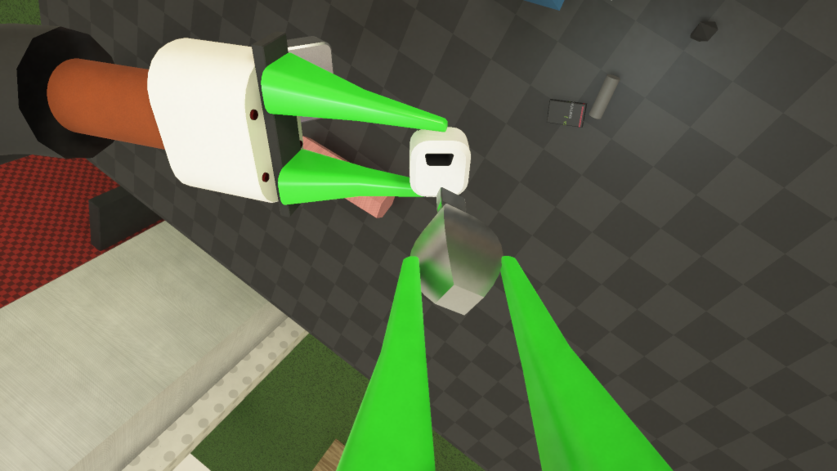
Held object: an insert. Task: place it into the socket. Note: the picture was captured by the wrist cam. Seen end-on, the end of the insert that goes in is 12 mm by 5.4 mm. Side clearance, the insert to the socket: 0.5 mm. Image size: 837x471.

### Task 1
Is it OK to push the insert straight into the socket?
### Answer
Not yet. Swing the insert's tail end 2 deg to the right and 4 deg toward the viewer, pivoting on its tip. Turn it 30 deg anticlockwise, as seen from its tail end. Shift the insert 0.19 cm to the left and 0.05 cm toward the viewer. Then guide it straight in.
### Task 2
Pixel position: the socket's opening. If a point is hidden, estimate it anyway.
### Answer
(439, 159)
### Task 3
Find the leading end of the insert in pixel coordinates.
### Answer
(449, 196)
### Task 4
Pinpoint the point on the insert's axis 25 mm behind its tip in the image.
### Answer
(453, 239)
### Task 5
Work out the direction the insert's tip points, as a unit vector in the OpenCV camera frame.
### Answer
[-0.01, -0.68, 0.73]
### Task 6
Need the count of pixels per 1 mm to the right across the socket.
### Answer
2.2
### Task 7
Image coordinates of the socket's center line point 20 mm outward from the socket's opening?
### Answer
(442, 183)
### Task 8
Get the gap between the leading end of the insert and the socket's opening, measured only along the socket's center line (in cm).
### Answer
2.96
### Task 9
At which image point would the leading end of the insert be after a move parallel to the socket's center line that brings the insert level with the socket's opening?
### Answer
(443, 159)
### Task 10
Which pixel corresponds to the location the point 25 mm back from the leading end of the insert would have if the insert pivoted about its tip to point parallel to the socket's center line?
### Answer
(455, 235)
